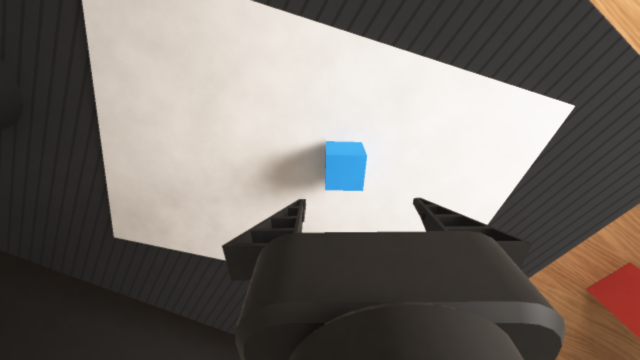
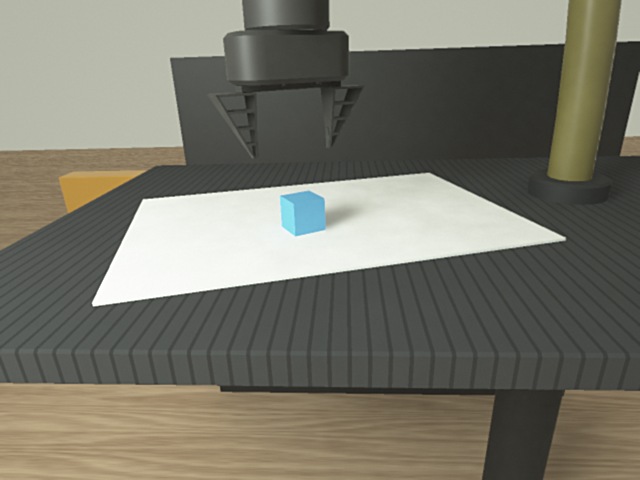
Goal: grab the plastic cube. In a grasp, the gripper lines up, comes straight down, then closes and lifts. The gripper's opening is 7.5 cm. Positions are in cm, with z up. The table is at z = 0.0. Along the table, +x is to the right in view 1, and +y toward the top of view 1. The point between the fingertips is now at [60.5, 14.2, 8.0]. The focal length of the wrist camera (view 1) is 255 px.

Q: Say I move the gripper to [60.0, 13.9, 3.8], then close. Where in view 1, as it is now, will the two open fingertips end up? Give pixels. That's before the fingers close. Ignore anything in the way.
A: [304, 177] and [391, 176]

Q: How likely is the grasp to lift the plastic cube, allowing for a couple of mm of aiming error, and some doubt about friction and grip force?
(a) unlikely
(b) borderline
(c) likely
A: a

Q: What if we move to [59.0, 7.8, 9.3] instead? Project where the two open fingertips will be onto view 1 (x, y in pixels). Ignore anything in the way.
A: [288, 279] and [385, 278]

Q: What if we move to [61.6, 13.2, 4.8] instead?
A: [322, 191] and [412, 190]

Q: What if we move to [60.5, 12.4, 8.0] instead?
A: [306, 221] and [408, 220]

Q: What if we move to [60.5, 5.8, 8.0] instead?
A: [308, 283] and [396, 283]

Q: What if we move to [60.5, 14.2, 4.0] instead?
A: [309, 176] and [398, 174]

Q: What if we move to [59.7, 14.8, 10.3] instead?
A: [290, 213] and [412, 212]

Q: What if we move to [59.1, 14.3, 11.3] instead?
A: [279, 230] and [407, 229]

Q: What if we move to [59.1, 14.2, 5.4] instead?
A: [290, 184] and [385, 182]
